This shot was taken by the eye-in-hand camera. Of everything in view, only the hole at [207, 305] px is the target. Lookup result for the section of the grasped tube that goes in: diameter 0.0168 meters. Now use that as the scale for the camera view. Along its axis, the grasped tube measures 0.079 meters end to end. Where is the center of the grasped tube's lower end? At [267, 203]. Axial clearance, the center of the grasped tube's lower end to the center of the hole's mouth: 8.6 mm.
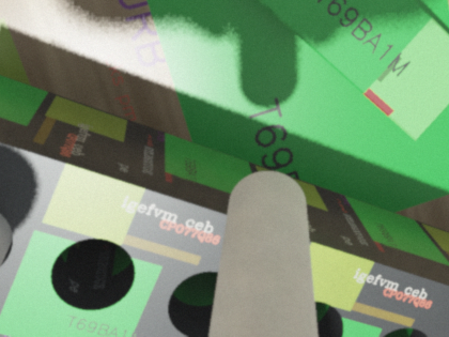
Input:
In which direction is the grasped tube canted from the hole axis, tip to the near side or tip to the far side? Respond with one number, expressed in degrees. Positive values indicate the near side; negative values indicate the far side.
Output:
1

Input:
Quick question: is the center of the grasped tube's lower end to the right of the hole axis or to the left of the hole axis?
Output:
Right

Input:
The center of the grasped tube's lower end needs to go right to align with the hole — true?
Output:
No

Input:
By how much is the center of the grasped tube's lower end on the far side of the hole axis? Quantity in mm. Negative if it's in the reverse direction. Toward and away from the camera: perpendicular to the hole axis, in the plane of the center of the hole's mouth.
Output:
-26.6

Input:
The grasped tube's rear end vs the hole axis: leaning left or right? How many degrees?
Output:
Left, 10°

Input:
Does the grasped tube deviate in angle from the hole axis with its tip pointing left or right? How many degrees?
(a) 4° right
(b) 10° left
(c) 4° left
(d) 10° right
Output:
d

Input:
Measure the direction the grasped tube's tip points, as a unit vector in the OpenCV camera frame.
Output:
[-0.05, -0.30, 0.95]

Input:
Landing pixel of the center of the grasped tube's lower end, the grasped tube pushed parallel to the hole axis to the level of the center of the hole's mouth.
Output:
[261, 187]

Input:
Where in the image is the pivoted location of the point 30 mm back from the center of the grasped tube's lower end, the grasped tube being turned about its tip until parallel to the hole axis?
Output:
[294, 278]
